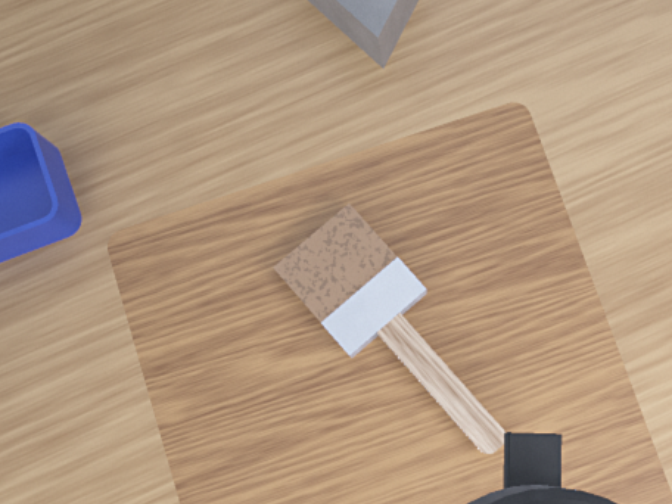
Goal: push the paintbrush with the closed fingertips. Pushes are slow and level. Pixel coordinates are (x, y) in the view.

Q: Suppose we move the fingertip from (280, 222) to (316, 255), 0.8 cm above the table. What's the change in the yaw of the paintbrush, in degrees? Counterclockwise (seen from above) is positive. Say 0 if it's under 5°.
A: 0
